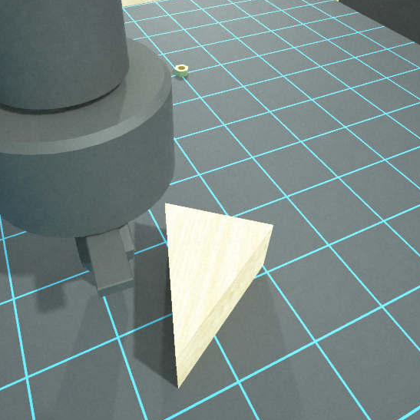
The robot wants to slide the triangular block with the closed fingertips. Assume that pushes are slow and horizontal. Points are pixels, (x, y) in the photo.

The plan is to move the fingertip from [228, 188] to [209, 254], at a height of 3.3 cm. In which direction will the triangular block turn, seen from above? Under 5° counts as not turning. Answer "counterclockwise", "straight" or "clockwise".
straight
